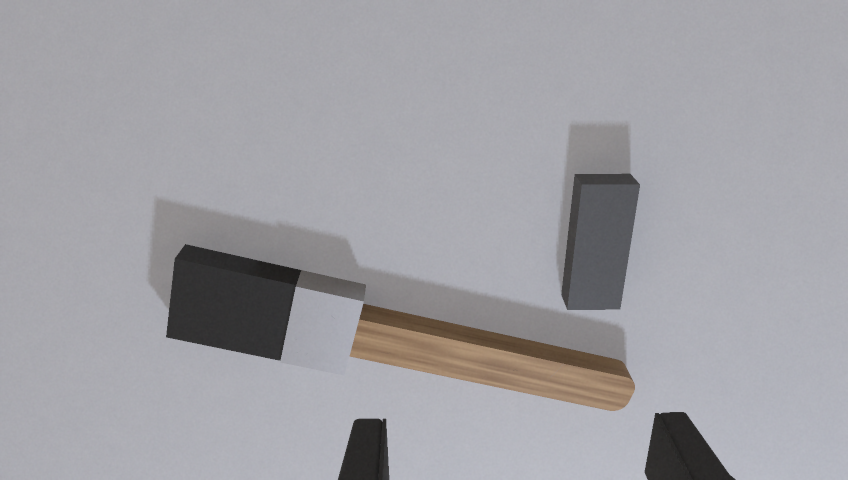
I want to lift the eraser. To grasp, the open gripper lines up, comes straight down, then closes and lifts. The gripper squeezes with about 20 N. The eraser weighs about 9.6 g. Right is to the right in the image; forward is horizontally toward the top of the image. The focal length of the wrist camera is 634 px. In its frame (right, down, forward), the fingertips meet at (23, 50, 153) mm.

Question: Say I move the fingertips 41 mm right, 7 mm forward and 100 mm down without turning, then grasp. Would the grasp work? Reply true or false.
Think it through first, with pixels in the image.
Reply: Open fingertips: (504, 239) and (670, 236)
Their height above the table: 4 mm
Way in: clear.
The fingers overlap it by 8 mm from their tips.
Width at the pads: 20 mm
Once gripped, the pads press on it head-on.
Weight: about 9.6 g
Center of mass: (598, 243), 1 mm horizontally from the middle of where it's gripped
The pads can hold that.
Answer: true
